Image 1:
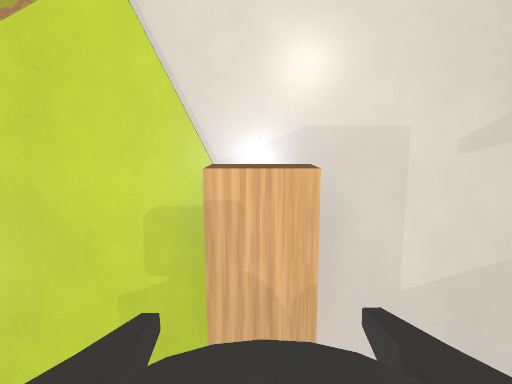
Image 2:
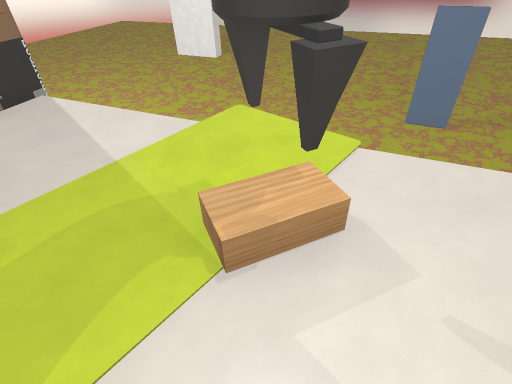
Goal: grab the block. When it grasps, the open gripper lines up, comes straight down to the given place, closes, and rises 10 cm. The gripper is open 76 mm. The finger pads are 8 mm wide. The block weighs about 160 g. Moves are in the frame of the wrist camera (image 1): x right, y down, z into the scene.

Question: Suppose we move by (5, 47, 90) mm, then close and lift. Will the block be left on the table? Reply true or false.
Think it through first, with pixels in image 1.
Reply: Open fingertips: (208, 339) and (325, 337)
Their height above the table: 17 mm
Way in: clear.
The fingers overlap it by 19 mm from their tips.
Width at the pads: 63 mm
Once gripped, the pads press on it head-on.
Weight: about 160 g
Center of mass: (261, 256), 56 mm horizontally from the middle of where it's gripped
The pads can hold that.
Answer: false

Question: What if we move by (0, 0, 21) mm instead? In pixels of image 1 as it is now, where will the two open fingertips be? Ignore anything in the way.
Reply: (174, 301) and (346, 297)

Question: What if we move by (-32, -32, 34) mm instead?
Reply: (114, 226) and (272, 222)
